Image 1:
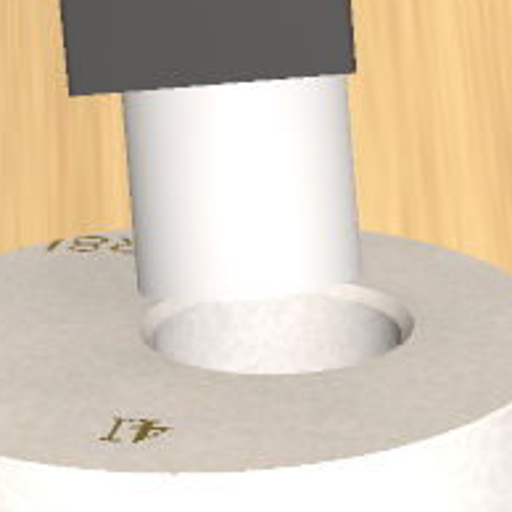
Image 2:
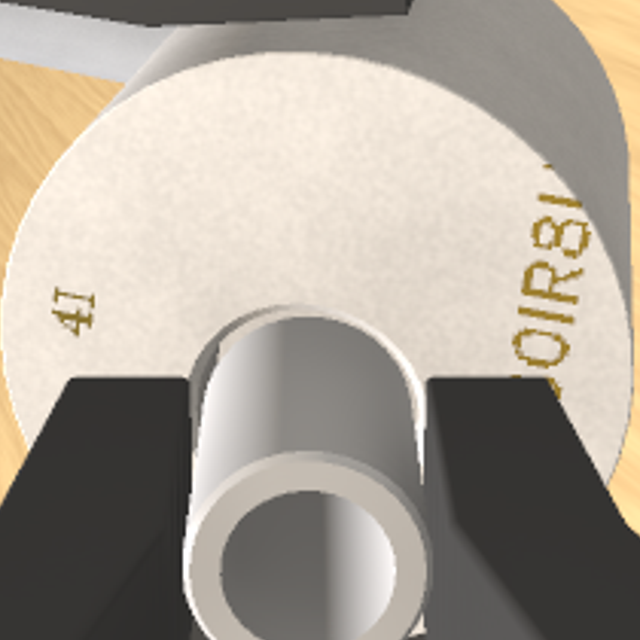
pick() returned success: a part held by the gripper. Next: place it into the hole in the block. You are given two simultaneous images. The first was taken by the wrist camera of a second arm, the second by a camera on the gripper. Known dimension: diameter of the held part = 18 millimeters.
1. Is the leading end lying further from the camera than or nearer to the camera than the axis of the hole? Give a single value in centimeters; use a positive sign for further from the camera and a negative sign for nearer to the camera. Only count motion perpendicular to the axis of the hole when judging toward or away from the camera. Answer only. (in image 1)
0.08

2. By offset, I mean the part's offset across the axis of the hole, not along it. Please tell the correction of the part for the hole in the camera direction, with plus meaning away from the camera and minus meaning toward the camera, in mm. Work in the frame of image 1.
-0.8 mm

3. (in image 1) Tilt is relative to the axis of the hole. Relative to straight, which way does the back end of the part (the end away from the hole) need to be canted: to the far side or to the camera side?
Camera side

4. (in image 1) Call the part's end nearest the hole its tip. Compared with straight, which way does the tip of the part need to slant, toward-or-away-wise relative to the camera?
Away from the camera

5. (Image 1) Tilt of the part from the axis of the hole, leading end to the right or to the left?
right
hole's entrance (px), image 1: (276, 322)
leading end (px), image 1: (249, 280)
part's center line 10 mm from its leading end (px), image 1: (239, 155)
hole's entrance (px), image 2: (305, 419)
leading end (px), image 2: (307, 415)
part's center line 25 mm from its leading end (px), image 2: (307, 556)
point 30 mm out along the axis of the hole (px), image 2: (238, 610)
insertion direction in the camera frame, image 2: [0.16, -0.25, 0.95]
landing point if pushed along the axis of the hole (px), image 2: (313, 398)
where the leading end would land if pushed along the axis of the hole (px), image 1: (251, 319)

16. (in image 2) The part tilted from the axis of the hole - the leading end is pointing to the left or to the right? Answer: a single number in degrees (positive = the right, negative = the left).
-7.7
